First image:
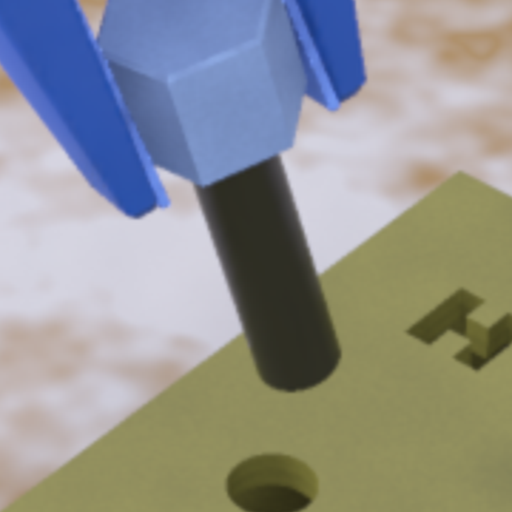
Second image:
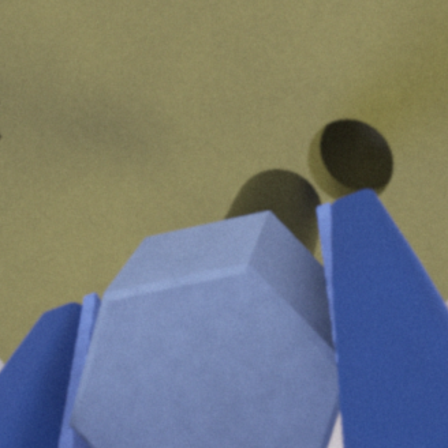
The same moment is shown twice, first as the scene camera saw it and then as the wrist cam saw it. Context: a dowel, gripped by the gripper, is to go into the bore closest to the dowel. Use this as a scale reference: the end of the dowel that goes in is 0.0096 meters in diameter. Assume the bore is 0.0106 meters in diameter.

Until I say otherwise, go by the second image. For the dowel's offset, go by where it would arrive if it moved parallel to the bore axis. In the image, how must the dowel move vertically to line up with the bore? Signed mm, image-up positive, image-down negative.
+0.6 mm
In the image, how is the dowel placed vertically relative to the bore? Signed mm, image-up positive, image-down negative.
-0.6 mm
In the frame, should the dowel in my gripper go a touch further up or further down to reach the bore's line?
up
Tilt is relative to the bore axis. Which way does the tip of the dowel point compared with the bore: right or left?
Left
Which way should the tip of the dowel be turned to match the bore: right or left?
Right
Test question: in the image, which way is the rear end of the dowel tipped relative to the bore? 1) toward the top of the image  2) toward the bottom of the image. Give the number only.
1
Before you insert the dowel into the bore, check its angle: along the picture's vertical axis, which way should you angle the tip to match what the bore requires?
Up
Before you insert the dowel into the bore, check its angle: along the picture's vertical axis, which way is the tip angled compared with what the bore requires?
Down
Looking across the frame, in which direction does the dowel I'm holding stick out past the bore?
To the left.
